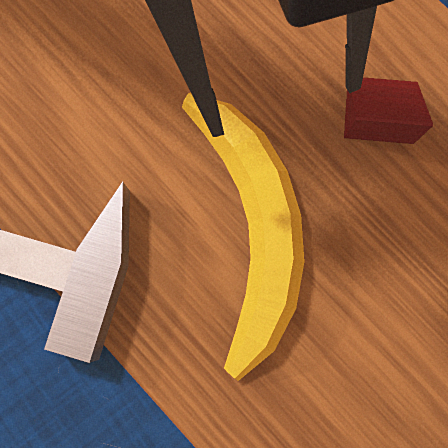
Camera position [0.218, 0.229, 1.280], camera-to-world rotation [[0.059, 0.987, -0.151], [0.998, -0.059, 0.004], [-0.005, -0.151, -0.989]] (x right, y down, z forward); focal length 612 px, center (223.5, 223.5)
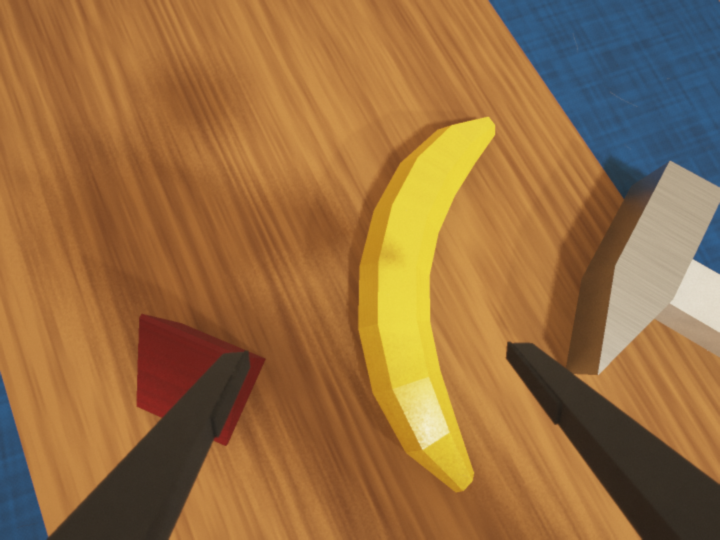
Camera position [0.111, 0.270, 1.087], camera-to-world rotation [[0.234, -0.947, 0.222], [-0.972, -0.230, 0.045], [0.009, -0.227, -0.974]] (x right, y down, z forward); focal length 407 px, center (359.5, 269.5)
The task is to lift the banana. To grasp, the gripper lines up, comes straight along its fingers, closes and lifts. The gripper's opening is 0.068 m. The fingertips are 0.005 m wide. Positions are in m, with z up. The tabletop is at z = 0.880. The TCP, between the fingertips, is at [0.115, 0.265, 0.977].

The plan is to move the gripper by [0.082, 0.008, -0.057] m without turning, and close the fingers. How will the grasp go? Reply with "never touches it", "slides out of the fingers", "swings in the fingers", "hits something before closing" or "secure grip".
never touches it
